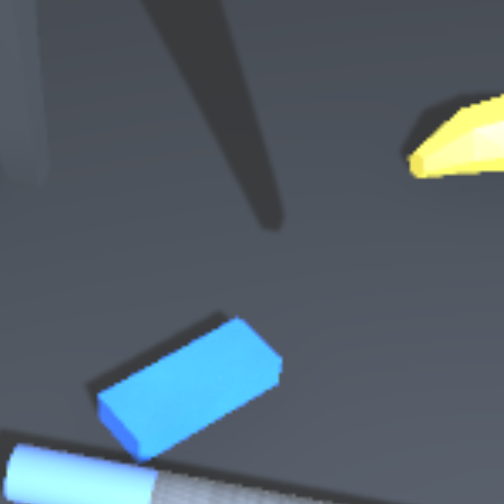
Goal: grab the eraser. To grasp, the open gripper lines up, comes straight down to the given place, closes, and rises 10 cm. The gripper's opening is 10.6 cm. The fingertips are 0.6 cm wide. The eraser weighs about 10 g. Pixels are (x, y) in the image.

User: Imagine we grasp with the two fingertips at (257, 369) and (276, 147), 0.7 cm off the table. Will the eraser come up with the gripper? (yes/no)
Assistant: no
